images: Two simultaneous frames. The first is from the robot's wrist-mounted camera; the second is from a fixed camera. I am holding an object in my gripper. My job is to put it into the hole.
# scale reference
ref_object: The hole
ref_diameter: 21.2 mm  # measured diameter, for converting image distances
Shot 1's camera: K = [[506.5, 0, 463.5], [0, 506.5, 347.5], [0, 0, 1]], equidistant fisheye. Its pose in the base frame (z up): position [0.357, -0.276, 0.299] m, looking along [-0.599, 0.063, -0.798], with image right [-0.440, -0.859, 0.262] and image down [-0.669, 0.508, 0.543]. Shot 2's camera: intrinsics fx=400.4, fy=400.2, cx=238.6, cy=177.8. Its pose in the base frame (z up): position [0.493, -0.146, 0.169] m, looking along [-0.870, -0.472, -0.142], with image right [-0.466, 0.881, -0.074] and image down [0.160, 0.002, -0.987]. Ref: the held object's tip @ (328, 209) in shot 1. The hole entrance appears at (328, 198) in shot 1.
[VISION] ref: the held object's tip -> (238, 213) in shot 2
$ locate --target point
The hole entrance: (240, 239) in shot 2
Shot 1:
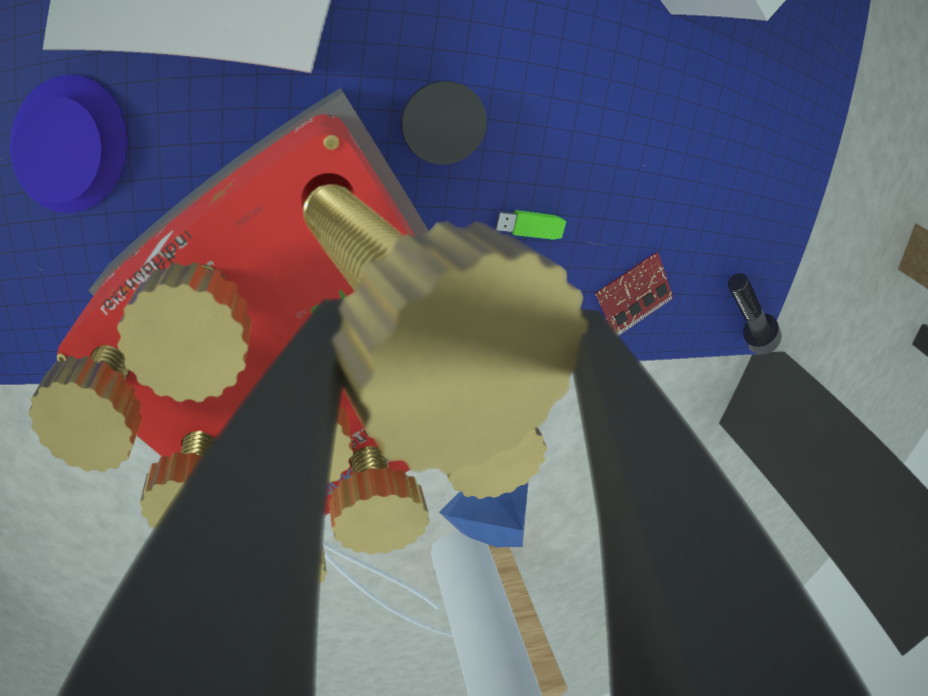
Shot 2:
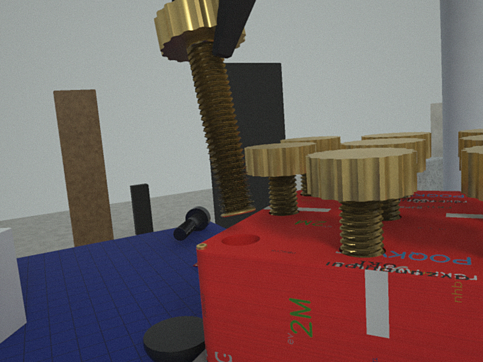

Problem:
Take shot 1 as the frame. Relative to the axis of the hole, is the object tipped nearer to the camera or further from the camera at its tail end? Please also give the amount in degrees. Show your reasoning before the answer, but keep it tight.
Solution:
Tip at (328, 209)
50 mm back along its center line: (373, 256)
If it were straight, that would be at (333, 264)
The difference has a component of 1.9 px nearer to the camera
At about 3.3 px/mm, that's 1.9 / 3.3 = 0.6 mm
Its tail end leans asin(0.6 / 50) = 1° that way, so its tip points further from the camera
=> 1° nearer

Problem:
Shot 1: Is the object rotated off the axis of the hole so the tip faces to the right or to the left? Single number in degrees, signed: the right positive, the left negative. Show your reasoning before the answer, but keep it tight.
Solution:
Tip at (328, 209)
50 mm back along its center line: (373, 256)
If it were straight, that would be at (333, 264)
The difference has a component of 40.6 px to the right
At about 3.59 px/mm, that's 40.6 / 3.59 = 11.3 mm
Its tail end leans asin(11.3 / 50) = 13° that way, so its tip points to the left
=> -13
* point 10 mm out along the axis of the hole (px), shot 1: (328, 206)
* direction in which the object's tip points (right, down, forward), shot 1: [-0.47, -0.49, 0.73]
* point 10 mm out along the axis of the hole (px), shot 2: (239, 221)
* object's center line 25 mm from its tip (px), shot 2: (229, 168)
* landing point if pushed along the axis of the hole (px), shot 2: (240, 239)
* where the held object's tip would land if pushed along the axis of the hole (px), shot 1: (328, 198)
